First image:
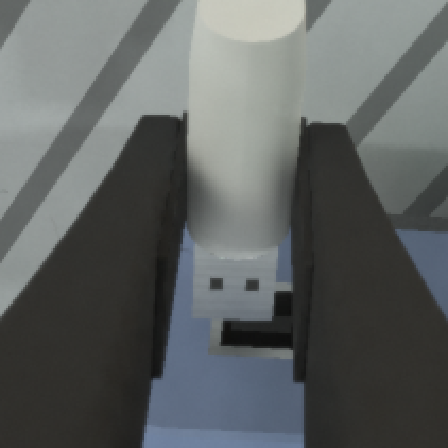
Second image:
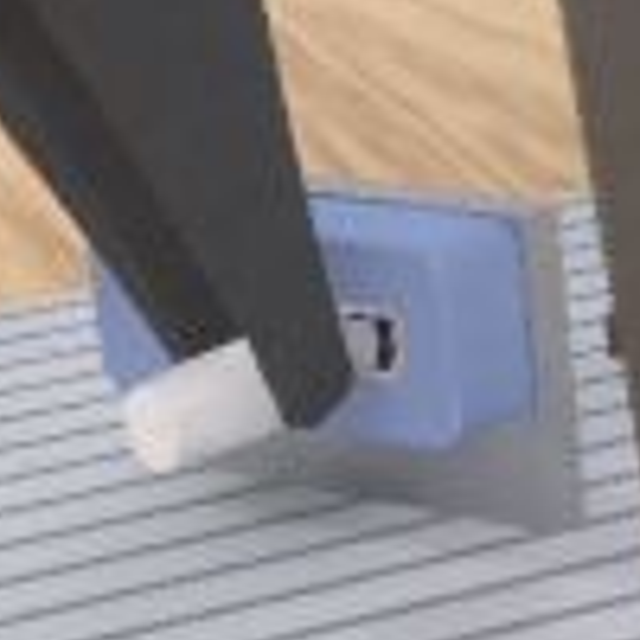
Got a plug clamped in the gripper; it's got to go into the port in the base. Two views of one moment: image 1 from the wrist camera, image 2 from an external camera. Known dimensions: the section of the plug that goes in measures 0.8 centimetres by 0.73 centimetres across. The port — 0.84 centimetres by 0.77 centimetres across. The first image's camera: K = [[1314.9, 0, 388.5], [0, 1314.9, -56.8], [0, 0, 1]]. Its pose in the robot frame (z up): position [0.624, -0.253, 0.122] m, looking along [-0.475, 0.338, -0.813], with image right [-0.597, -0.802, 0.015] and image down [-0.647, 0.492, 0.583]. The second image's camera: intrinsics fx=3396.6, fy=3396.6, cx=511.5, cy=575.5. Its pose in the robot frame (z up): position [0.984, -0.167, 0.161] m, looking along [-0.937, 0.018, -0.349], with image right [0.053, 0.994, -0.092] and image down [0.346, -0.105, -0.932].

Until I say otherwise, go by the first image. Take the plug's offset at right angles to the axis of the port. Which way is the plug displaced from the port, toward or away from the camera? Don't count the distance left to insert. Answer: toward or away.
toward
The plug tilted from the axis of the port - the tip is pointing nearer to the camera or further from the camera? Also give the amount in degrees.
0°
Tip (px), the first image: x=233, y=292
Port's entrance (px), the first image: x=262, y=318
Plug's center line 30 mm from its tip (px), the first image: x=247, y=75
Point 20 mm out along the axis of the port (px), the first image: x=272, y=187
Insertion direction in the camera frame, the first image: [-0.11, 0.81, 0.58]
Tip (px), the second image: x=357, y=345
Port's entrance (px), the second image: x=372, y=342
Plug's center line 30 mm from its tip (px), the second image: x=200, y=408
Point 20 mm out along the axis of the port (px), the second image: x=271, y=384
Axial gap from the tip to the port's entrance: 6.3 mm
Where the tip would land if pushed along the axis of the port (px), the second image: x=388, y=332
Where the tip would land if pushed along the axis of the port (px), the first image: x=231, y=331
